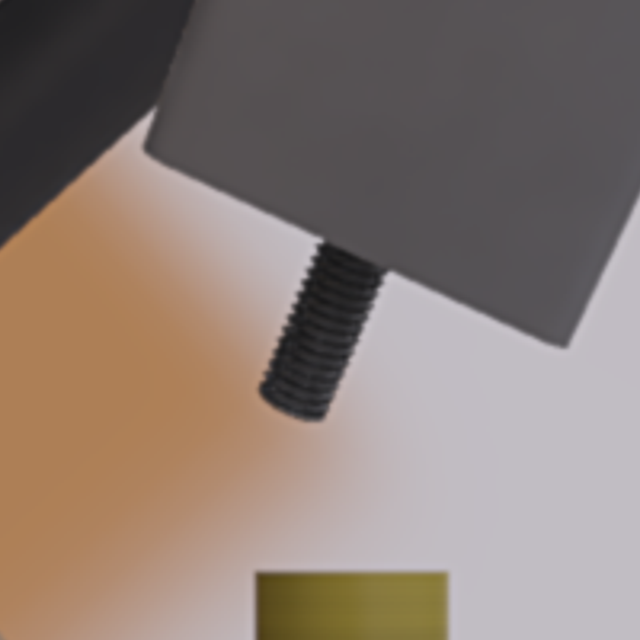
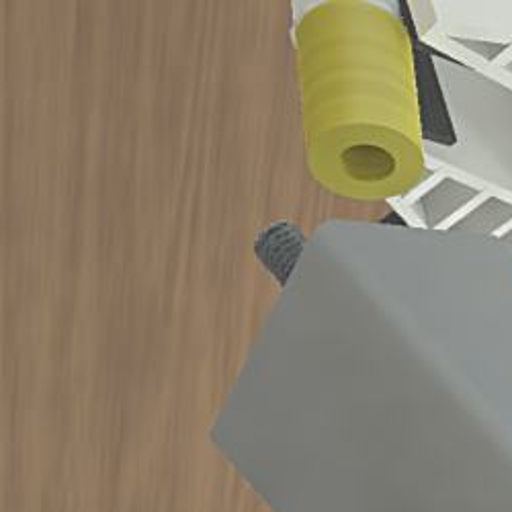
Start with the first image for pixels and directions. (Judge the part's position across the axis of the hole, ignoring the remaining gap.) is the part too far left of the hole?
yes
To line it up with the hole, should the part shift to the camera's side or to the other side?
the camera's side
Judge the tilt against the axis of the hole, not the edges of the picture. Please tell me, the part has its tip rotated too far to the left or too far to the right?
Too far to the left.
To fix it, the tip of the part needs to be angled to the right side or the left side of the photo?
It needs to be angled to the right side.
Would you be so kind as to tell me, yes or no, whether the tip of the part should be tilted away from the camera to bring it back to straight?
No
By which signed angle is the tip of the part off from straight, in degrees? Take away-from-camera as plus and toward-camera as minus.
+24°
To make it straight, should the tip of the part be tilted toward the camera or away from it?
The tip should be tilted 24° toward the camera.
